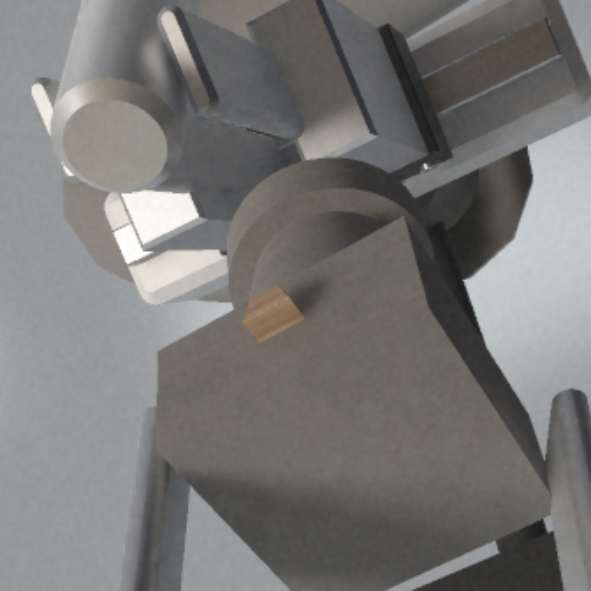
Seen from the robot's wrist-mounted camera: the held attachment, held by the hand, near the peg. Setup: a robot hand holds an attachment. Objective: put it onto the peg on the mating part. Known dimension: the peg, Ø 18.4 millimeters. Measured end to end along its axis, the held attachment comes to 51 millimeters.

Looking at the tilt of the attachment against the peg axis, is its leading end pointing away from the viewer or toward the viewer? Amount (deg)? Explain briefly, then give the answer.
Leading end at [327, 247]
50 mm back along its center line: [367, 476]
If it were straight, that would be at [330, 503]
The difference has a component of 27.7 px toward the viewer
At about 5.65 px/mm, that's 27.7 / 5.65 = 4.9 mm
Its tail end leans asin(4.9 / 50) = 6° that way, so its leading end points away from the viewer
So: Away, 6°
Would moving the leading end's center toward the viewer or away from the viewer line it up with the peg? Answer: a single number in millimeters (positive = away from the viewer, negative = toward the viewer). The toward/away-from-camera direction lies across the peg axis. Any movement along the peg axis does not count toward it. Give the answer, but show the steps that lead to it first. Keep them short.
Leading end at [327, 247], peg at [115, 146]
Gap along the axis ≈ 1.9 mm
Pushed straight on, it lands at [327, 239]
Its miss has a component of 70.7 px away from the viewer
Scale that way ≈ 5.81 px/mm
Offset = 70.7 / 5.81 = 12.2 mm
So: -12.2
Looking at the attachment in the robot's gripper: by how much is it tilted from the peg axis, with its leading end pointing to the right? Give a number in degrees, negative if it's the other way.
-4
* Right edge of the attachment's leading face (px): [425, 253]
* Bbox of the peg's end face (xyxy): [62, 100, 167, 189]
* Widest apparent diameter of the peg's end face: 107 px
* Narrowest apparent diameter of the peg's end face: 87 px
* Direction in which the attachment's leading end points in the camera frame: [-0.10, -0.67, 0.73]
